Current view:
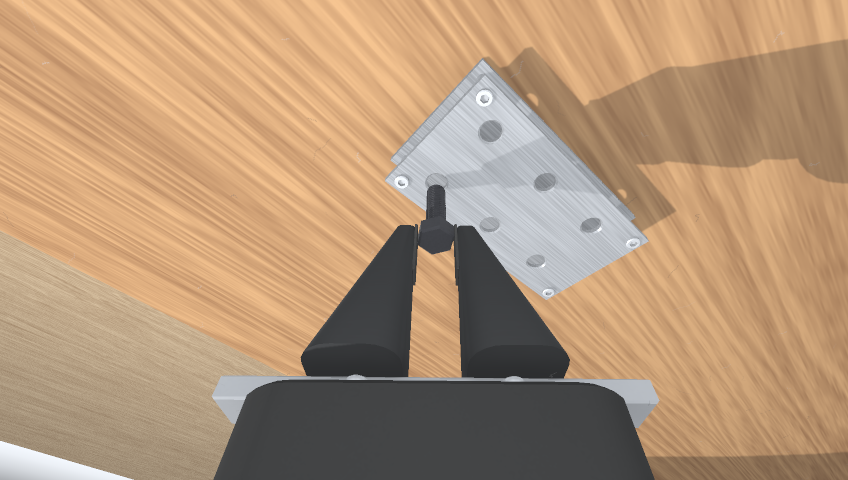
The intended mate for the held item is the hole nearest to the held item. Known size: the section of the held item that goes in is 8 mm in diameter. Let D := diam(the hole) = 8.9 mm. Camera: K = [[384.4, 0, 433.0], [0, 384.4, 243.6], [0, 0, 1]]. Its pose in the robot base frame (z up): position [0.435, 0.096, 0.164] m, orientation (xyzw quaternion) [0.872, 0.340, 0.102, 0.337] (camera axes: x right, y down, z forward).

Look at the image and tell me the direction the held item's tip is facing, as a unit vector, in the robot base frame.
[-0.03, -0.03, -1.00]
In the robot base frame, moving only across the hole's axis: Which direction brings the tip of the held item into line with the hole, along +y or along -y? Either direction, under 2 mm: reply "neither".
neither
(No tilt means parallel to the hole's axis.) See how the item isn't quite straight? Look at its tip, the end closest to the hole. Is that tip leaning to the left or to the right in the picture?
Left
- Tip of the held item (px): [436, 191]
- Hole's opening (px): [436, 183]
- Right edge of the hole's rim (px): [446, 184]
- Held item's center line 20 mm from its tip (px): [435, 220]
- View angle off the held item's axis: 33°
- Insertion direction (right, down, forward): [0.05, -0.66, 0.75]
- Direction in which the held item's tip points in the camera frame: [0.01, -0.65, 0.76]
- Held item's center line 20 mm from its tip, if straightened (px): [433, 220]
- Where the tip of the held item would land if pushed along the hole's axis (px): [436, 183]
